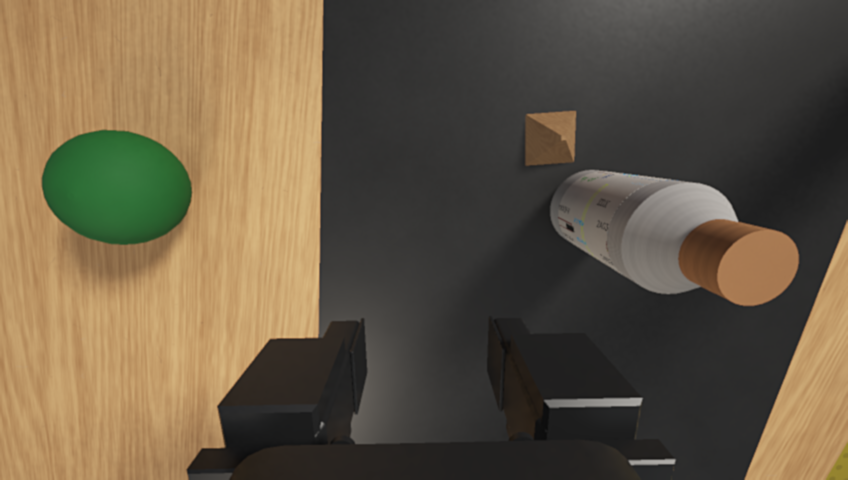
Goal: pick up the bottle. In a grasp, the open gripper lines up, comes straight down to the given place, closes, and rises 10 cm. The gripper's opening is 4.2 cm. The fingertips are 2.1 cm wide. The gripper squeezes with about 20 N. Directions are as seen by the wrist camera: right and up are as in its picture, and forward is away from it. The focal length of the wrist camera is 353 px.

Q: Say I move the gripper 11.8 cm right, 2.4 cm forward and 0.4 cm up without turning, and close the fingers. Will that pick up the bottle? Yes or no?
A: No

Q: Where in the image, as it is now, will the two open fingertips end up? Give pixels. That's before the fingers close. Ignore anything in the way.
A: (662, 319) and (763, 317)
